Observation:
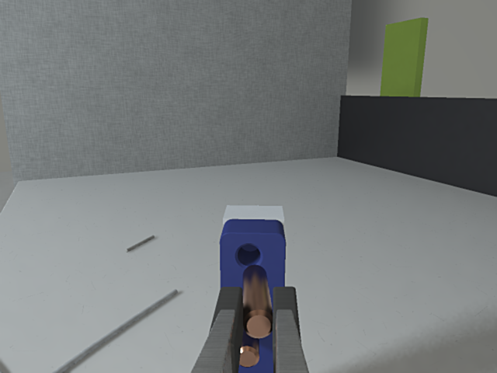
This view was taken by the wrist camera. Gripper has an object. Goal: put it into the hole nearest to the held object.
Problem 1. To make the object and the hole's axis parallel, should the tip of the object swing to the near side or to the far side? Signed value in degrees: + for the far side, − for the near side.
-3
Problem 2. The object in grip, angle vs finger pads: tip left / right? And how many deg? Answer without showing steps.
Left, 5°
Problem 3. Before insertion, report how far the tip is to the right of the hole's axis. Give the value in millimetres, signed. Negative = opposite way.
3.1
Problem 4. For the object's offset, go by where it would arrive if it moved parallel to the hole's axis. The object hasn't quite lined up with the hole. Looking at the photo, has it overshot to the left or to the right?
It has overshot to the right.
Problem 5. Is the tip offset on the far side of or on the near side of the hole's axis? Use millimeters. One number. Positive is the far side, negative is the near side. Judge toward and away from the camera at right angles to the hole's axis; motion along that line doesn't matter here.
3.7
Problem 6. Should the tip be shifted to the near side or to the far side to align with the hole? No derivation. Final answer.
Near side
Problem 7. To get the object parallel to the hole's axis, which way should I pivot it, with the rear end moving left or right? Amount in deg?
Left, 3°
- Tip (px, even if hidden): (254,274)
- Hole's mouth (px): (248,256)
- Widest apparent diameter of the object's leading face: 18 px
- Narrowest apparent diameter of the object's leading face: 17 px
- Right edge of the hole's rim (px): (260,257)
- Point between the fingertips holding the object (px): (258,306)
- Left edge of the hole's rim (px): (237,255)
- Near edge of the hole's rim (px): (249,245)
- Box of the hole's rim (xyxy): [237, 245, 260, 267]
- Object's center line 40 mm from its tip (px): (258,321)
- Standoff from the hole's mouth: 11.6 mm
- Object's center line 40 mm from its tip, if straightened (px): (252,326)
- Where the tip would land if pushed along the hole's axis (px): (255,263)
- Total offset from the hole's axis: 4.9 mm
